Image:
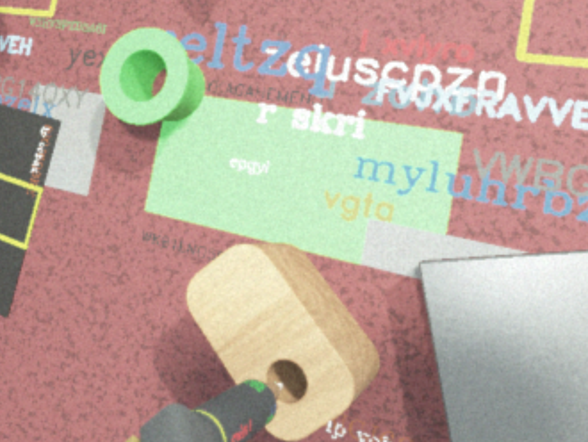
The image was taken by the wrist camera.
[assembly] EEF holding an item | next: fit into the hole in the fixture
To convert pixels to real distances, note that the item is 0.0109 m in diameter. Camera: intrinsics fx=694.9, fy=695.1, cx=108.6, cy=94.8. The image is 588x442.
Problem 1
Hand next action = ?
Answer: It's lined up and straight, so slide it straight in.

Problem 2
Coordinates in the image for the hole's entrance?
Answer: (285, 381)

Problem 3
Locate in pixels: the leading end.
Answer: (280, 385)

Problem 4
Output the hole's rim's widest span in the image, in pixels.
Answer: 46 px

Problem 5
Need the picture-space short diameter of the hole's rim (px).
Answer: 39 px

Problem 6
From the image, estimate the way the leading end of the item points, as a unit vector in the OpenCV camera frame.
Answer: [0.49, 0.17, 0.86]

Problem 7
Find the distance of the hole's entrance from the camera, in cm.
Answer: 21.3 cm

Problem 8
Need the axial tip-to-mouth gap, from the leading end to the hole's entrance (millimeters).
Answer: 4 mm

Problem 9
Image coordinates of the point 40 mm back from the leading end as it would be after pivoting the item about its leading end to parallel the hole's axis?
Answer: (230, 418)

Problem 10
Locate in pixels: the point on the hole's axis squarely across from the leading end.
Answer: (281, 384)

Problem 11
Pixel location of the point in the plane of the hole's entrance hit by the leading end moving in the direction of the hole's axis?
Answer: (285, 382)

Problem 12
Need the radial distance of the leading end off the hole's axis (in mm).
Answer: 0 mm

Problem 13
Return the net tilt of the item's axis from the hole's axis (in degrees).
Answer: 0°
